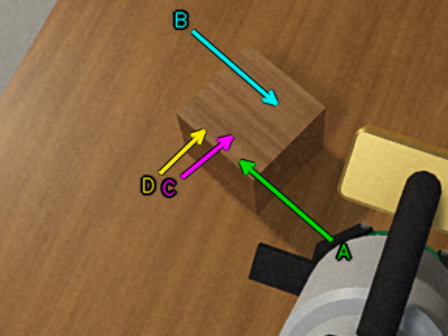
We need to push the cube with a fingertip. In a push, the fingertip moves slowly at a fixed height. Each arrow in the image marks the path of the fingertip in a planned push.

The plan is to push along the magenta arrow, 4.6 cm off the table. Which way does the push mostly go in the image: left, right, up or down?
right

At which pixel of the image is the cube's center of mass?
(253, 131)

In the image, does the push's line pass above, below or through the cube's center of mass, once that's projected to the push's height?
Through it

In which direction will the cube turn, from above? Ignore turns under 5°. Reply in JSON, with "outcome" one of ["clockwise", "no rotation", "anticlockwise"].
{"outcome": "no rotation"}
